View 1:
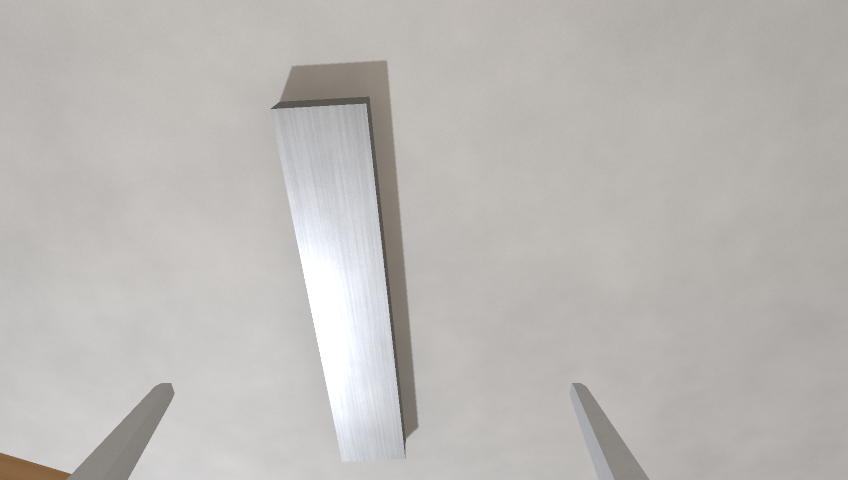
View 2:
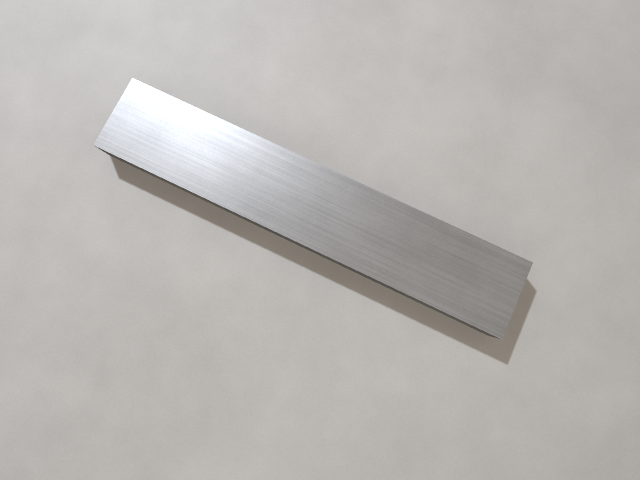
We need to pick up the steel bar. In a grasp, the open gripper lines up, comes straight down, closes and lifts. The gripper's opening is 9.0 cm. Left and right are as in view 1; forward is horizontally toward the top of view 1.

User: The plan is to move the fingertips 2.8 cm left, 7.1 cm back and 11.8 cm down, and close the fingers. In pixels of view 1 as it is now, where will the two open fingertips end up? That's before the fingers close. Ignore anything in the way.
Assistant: (258, 319) and (432, 320)

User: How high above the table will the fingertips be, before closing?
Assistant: 0.7 cm

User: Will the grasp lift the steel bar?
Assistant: Yes

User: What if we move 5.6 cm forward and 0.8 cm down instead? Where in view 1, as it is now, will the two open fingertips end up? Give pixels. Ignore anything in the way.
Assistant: (116, 131) and (602, 135)

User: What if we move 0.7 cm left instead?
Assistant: (140, 388) and (538, 388)

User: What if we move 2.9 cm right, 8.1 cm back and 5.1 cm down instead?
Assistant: (354, 441) and (576, 441)

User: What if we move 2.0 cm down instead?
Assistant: (208, 330) and (548, 331)

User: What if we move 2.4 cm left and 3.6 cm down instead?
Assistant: (146, 296) and (453, 297)

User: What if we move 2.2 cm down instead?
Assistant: (211, 325) and (546, 326)

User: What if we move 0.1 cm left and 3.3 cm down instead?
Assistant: (223, 302) and (535, 303)
